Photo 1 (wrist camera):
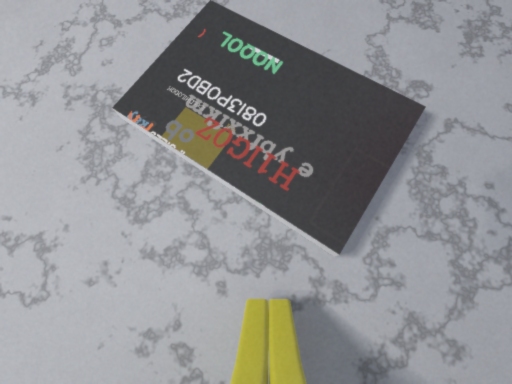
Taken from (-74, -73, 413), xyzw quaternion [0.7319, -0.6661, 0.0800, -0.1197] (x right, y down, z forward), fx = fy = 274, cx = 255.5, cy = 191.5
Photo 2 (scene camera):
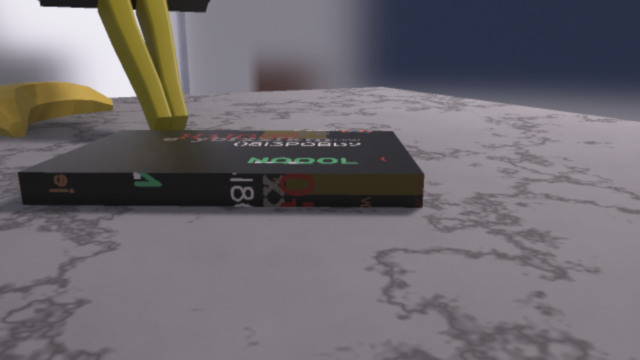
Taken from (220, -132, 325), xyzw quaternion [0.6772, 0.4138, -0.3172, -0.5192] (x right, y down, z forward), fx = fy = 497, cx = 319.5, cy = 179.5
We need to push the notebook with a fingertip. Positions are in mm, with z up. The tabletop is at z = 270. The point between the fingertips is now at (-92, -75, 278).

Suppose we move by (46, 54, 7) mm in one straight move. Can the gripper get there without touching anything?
Yes.

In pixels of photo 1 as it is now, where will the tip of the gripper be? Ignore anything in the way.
(165, 202)

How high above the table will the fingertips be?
14 mm
